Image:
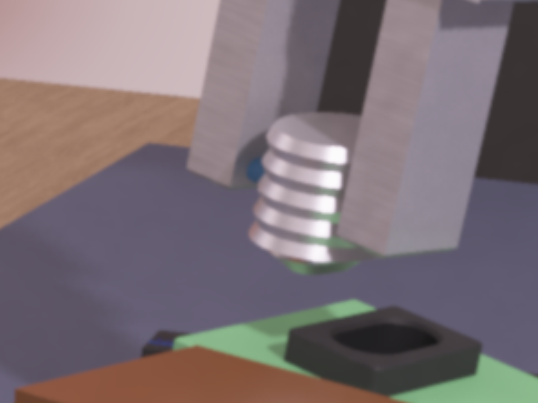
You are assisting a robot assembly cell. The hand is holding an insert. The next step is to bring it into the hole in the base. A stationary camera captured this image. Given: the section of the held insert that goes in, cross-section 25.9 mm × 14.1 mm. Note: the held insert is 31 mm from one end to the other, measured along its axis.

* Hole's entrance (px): (386, 335)
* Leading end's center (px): (316, 266)
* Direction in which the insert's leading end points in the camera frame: [-0.11, 0.93, 0.34]
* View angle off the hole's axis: 71 degrees
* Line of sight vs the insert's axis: 72 degrees
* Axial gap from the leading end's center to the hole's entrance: 12 mm
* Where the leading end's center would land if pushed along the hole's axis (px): (306, 319)
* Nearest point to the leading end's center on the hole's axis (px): (397, 282)
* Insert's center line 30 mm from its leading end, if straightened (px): (342, 133)
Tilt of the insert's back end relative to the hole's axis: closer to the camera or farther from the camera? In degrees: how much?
0 degrees
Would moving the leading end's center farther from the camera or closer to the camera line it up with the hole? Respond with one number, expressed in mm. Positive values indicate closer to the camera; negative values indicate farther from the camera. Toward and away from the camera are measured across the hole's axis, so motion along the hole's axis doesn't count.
1
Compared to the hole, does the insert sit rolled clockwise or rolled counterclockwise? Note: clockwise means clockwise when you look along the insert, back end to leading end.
Clockwise
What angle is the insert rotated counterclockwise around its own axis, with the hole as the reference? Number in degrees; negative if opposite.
-4
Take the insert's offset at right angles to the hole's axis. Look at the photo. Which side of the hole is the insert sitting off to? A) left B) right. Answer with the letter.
A
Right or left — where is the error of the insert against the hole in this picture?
Left
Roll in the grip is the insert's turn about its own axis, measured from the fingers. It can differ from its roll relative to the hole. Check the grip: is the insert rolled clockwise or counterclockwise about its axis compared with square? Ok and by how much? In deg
0 degrees
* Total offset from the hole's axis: 17 mm
